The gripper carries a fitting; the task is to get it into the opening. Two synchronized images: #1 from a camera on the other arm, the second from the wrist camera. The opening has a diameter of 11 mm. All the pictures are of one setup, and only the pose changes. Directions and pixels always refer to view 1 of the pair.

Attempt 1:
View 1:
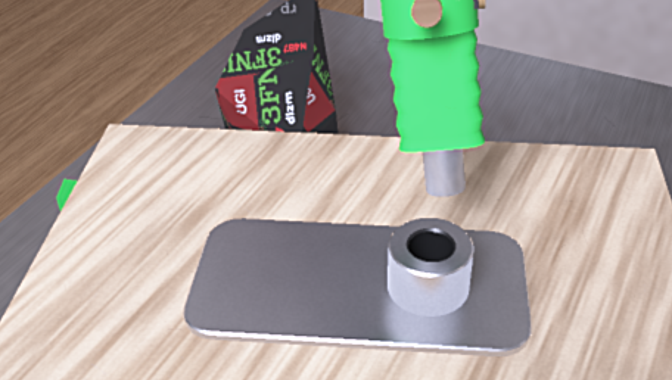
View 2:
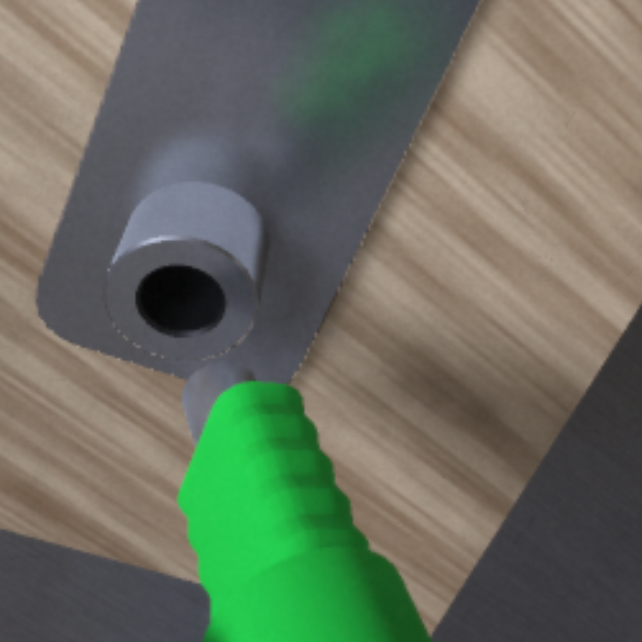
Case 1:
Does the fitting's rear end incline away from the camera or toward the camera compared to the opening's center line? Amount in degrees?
Away, 19.5 degrees
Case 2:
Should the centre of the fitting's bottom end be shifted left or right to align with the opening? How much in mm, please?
Left, 2.6 mm
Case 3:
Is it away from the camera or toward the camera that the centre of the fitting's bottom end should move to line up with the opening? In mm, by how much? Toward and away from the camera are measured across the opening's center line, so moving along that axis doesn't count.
Toward, 8.1 mm
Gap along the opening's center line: 10.9 mm

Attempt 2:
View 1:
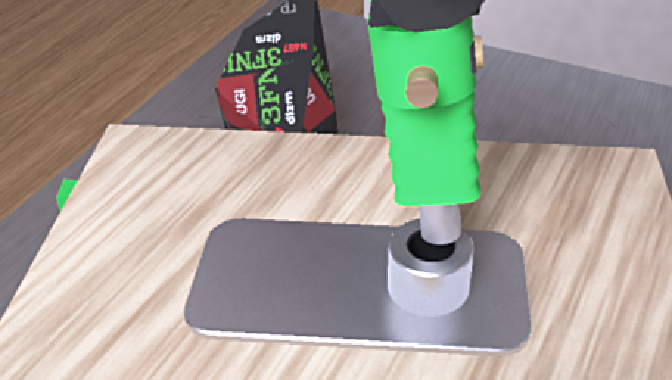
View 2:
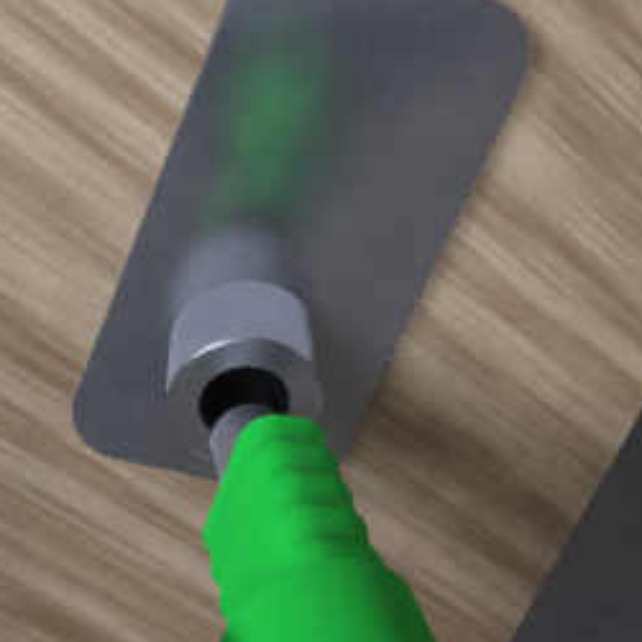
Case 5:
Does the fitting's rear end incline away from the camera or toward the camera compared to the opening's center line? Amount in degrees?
Away, 7.8 degrees
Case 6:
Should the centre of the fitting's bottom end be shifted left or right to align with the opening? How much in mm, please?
Left, 2.3 mm
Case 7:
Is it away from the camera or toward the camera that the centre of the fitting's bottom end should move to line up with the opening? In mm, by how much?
Toward, 1.1 mm
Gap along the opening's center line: 3.0 mm
